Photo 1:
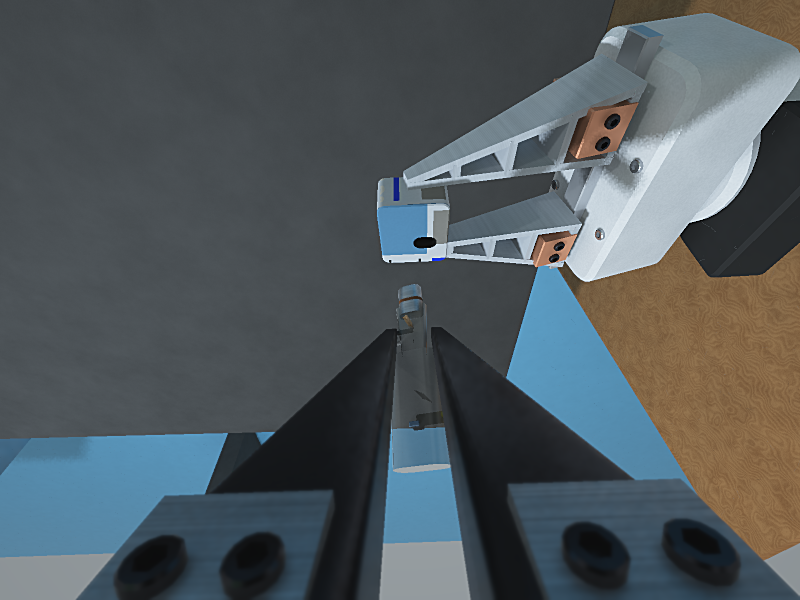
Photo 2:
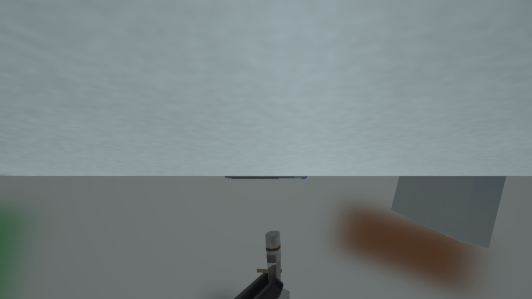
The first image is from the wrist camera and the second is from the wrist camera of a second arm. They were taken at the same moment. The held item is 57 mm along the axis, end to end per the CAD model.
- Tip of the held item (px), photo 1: [409, 289]
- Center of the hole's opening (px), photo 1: [424, 242]
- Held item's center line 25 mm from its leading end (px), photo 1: [414, 355]
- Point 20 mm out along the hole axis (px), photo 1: [427, 282]
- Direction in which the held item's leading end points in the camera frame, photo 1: [-0.05, -0.83, 0.56]
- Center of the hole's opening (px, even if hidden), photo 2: [275, 176]
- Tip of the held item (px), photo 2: [272, 233]
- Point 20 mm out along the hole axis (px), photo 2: [275, 229]
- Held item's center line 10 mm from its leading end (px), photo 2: [273, 258]
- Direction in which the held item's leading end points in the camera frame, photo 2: [-0.05, -1.00, 0.01]
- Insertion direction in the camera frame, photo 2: [0.00, -1.00, -0.02]
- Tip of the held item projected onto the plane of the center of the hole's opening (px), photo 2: [272, 174]
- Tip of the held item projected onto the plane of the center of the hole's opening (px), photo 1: [408, 241]
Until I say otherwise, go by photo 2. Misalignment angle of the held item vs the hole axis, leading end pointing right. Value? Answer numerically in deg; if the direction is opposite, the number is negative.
-3.0
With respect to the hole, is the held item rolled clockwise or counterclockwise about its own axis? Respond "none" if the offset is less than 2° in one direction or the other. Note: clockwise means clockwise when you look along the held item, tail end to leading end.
Counterclockwise
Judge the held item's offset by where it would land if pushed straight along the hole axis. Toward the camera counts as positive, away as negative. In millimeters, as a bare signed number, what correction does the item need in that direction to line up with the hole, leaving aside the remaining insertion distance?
6.5
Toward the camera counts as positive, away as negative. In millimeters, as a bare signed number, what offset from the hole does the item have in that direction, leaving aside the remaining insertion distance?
-6.5
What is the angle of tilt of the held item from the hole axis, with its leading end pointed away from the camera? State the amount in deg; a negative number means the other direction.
1.5
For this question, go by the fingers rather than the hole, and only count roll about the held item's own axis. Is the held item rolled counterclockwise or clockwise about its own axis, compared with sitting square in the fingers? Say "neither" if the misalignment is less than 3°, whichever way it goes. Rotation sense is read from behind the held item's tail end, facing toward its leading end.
Counterclockwise
